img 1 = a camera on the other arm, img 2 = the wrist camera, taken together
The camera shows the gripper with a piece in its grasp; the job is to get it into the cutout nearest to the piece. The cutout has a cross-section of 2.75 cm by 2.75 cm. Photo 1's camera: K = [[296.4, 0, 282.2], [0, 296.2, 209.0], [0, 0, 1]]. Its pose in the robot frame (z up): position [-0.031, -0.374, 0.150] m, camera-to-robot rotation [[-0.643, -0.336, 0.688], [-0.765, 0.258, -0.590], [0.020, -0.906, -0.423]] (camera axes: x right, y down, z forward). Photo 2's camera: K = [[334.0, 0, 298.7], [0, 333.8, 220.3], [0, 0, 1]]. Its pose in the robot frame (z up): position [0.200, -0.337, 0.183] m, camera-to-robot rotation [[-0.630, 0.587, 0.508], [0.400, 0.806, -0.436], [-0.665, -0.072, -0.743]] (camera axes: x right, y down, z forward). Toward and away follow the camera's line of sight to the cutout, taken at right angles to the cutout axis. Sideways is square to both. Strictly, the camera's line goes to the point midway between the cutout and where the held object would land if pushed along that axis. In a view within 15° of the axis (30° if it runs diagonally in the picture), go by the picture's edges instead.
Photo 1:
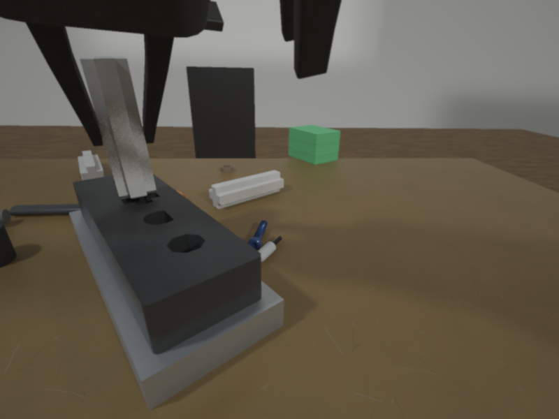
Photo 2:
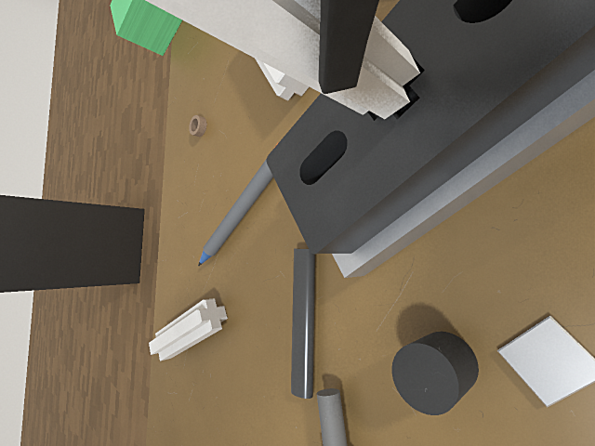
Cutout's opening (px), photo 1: (140, 198)
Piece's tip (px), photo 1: (137, 192)
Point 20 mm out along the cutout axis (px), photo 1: (136, 174)
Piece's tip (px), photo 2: (386, 84)
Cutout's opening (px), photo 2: (390, 87)
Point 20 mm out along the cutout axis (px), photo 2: (367, 68)
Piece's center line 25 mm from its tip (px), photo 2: (354, 61)
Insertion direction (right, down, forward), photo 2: [0.67, 0.07, 0.74]
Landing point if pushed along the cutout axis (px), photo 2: (392, 89)
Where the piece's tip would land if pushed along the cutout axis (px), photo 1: (139, 198)
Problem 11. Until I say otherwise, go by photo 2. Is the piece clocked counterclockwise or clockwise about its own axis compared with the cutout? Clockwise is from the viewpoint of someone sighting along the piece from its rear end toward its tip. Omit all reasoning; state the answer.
Clockwise
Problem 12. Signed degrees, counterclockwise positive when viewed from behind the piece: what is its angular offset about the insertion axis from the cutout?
-12
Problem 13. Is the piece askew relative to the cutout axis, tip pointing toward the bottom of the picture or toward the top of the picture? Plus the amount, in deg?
Up, 1°
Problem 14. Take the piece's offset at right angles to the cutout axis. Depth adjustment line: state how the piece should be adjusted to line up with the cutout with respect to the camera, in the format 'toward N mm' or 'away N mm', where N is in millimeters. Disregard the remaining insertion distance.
away 1.1 mm
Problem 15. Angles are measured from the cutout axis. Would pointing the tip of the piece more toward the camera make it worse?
No
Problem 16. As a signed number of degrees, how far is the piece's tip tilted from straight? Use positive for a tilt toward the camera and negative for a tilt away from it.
-2°
